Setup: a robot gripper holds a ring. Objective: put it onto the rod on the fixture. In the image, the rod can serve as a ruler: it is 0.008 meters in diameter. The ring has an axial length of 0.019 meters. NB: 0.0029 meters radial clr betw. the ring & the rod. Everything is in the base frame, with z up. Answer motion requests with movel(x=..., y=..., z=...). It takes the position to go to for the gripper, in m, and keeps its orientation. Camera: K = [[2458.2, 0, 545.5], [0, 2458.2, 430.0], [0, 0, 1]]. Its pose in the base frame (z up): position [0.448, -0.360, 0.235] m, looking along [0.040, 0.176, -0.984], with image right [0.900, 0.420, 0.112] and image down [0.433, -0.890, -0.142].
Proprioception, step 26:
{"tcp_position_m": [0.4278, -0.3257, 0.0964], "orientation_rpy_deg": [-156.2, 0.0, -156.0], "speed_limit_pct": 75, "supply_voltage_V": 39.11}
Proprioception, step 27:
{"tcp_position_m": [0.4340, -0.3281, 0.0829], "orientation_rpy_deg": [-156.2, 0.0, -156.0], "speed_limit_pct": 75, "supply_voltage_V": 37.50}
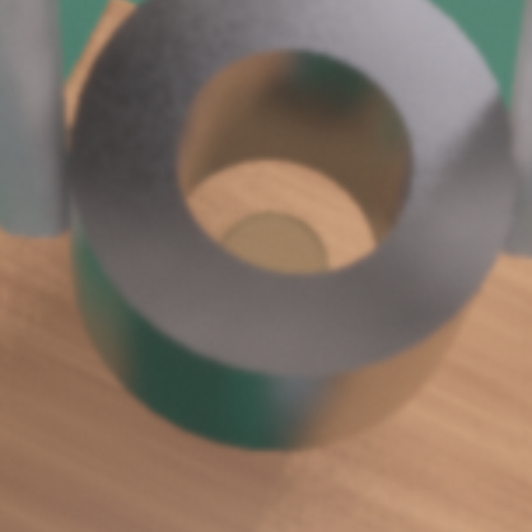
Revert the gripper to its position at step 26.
movel(x=0.4278, y=-0.3257, z=0.0964)

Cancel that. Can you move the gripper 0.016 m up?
movel(x=0.4340, y=-0.3281, z=0.0989)
